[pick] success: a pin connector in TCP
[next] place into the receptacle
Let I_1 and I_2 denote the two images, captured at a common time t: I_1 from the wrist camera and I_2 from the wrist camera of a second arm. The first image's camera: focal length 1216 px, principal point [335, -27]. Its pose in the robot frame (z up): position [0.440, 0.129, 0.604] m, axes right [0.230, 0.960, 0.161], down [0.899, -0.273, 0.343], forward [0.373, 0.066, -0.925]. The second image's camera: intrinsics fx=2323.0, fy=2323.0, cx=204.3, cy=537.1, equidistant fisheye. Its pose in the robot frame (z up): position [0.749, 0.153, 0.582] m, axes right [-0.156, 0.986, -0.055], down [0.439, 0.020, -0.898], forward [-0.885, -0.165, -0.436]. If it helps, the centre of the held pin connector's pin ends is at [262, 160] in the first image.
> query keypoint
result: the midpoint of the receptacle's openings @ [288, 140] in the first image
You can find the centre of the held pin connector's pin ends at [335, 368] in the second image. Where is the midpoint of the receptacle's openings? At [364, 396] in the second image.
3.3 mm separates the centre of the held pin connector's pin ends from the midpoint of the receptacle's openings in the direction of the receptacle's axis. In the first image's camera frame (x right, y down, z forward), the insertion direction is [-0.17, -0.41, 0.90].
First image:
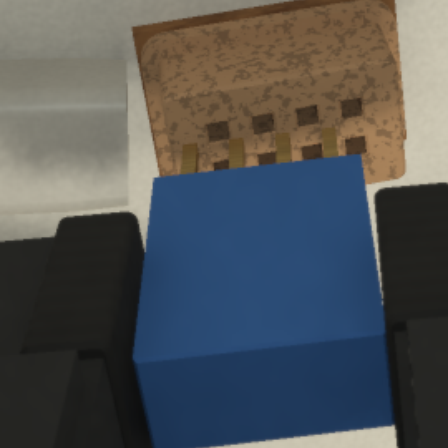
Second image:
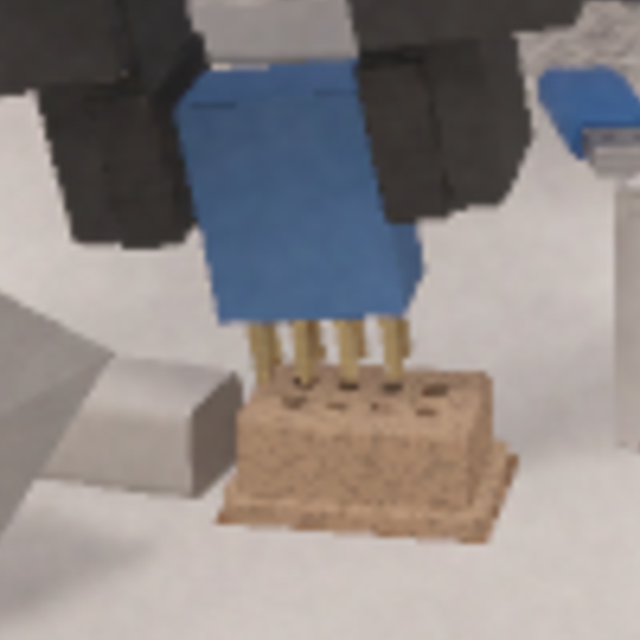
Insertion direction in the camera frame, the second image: [0.07, 0.86, 0.50]

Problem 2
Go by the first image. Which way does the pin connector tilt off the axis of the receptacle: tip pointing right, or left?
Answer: Right

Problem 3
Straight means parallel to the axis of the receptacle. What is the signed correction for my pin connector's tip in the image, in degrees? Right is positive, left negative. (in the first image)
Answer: -6.2°
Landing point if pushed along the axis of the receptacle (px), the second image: [336, 393]

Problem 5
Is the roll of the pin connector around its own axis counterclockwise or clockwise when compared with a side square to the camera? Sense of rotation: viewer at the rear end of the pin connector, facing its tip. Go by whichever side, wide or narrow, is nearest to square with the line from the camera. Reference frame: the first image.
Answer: Counterclockwise
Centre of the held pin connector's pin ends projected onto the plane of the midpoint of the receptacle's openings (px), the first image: [259, 144]
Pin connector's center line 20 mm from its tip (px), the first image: [265, 281]

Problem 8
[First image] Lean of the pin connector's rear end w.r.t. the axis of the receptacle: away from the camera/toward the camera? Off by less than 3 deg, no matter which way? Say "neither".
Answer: neither
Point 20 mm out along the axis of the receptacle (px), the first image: [315, 248]

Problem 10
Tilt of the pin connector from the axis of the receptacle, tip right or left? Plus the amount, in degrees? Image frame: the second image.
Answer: 6.2 deg right

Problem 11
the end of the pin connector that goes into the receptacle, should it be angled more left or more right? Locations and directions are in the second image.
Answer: left
